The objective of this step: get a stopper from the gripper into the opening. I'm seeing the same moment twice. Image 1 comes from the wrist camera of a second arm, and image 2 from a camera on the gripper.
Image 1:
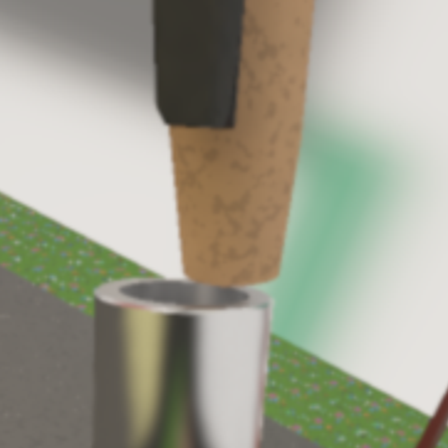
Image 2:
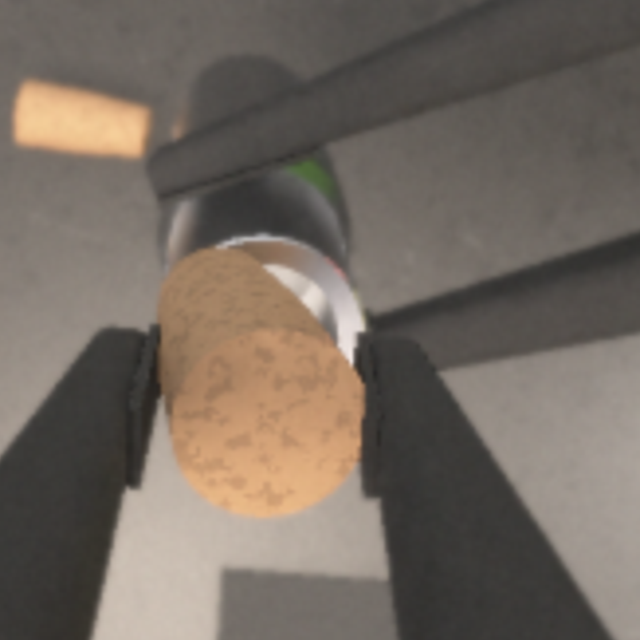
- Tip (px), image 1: (230, 271)
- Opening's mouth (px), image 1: (184, 292)
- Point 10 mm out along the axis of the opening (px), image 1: (188, 214)
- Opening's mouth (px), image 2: (261, 339)
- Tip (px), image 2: (217, 305)
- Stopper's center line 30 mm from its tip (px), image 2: (262, 406)
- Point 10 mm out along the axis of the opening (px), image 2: (263, 370)
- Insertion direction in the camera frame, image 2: [0.00, -0.33, 0.94]
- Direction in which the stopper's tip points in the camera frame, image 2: [-0.14, -0.33, 0.93]
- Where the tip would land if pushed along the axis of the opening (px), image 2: (217, 298)
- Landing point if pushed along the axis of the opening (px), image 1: (229, 290)

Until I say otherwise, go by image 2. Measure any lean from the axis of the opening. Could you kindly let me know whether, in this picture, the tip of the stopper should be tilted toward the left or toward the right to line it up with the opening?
The tip should be tilted toward the right.

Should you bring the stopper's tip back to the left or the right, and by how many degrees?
The right, 8.1°

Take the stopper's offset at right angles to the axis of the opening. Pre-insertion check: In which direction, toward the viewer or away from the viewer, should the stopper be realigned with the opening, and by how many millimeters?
Away from the viewer, 4.9 mm

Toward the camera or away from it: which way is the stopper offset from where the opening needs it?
Toward
